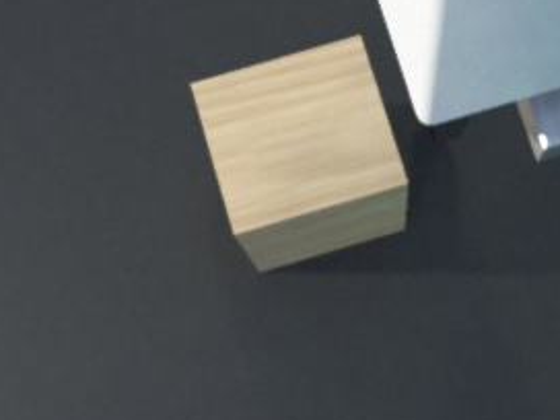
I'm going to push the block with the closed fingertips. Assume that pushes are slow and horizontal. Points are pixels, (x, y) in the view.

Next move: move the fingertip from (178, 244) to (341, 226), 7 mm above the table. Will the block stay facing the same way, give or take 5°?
No.
